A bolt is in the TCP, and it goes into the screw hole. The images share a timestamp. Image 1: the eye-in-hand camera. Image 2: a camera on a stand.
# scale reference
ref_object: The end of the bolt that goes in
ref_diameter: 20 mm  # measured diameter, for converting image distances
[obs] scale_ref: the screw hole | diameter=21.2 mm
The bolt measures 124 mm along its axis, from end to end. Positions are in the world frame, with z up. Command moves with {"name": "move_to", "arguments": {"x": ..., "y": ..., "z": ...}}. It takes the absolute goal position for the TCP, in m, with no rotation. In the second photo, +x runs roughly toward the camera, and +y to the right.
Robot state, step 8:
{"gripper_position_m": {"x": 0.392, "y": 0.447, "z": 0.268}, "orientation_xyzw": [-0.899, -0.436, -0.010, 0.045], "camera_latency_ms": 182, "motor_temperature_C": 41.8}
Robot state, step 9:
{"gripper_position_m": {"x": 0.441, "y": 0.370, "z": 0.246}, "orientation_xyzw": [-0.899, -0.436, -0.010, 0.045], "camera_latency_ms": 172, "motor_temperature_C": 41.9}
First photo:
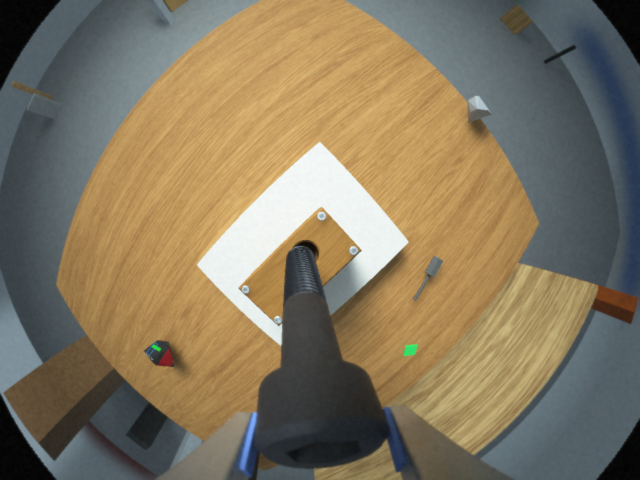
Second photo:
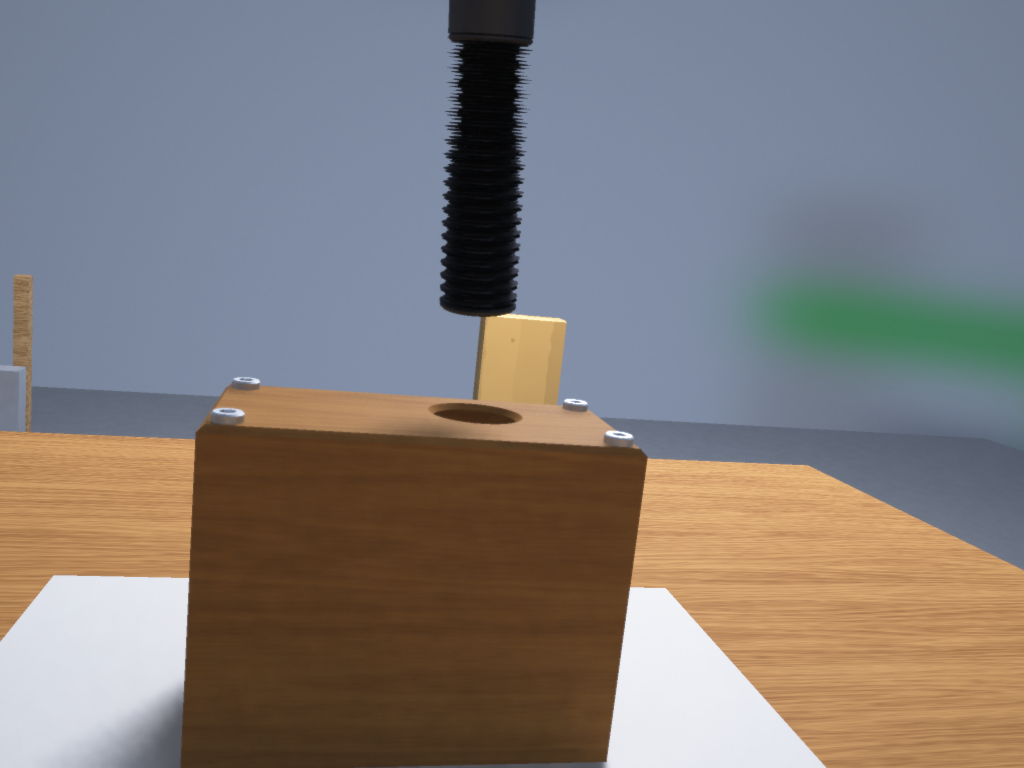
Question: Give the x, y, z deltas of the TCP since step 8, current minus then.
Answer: {"x": 0.049, "y": -0.077, "z": -0.022}
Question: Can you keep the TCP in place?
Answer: {"name": "move_to", "arguments": {"x": 0.441, "y": 0.370, "z": 0.246}}
